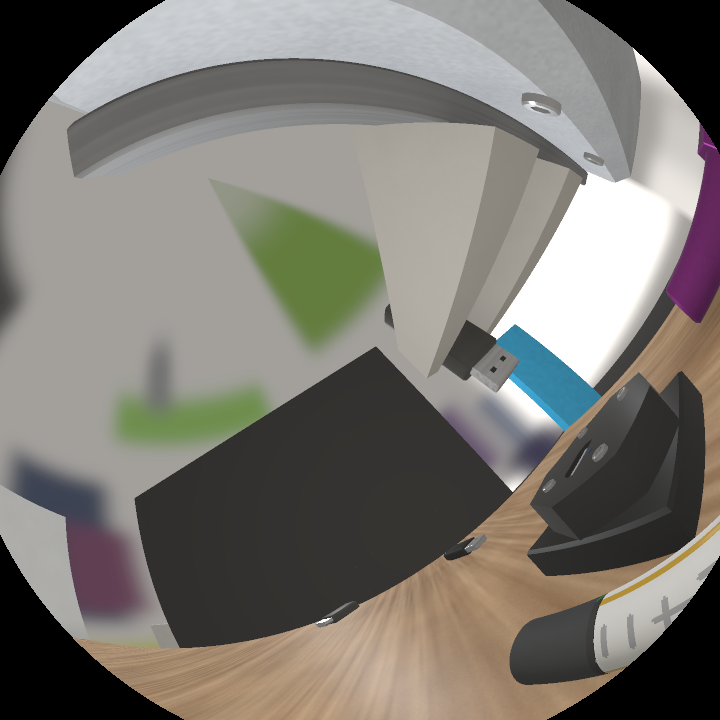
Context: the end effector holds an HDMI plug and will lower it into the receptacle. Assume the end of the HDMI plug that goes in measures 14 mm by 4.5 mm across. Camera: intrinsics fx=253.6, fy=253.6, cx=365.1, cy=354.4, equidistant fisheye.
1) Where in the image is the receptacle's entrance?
[577, 459]
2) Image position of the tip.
[507, 378]
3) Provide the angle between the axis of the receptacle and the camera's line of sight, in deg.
76°
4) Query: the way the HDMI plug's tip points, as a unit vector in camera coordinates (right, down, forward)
[0.65, 0.54, -0.53]
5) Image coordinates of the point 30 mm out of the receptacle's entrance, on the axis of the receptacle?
[505, 388]
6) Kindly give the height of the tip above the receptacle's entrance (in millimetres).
31 mm
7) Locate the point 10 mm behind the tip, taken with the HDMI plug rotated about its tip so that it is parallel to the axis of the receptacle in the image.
[482, 356]
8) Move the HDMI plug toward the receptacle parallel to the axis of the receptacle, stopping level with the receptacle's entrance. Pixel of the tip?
[585, 453]
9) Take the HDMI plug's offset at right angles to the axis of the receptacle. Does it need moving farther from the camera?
Yes.
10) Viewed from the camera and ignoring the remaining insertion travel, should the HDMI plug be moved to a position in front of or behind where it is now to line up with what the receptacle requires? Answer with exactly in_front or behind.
behind
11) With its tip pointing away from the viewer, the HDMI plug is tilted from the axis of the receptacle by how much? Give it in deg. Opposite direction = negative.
6
